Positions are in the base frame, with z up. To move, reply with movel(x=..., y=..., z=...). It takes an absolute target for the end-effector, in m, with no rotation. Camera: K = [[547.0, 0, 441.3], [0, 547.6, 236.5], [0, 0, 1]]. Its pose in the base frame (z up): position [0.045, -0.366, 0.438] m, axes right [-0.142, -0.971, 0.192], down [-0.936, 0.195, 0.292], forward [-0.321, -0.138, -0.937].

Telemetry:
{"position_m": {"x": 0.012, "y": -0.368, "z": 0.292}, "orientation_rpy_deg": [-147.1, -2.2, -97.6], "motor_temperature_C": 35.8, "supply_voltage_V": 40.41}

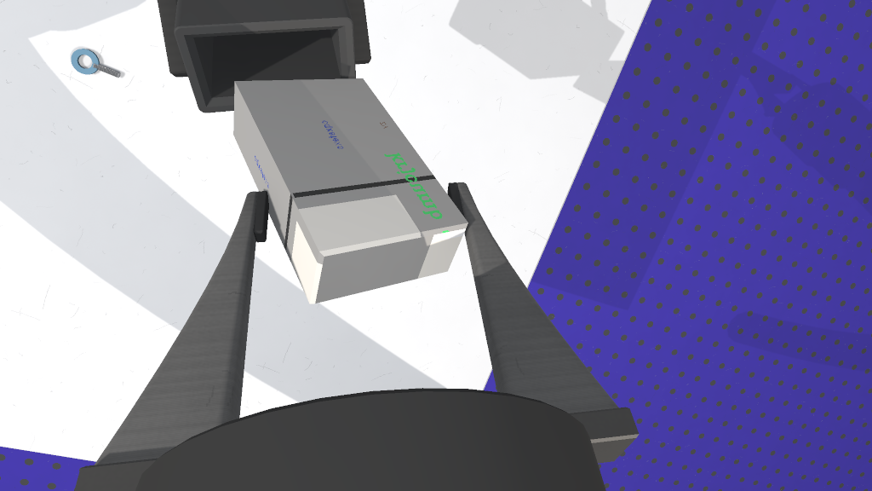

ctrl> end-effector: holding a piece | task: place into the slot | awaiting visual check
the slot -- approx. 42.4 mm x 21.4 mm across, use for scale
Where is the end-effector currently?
{"x": 0.012, "y": -0.368, "z": 0.292}
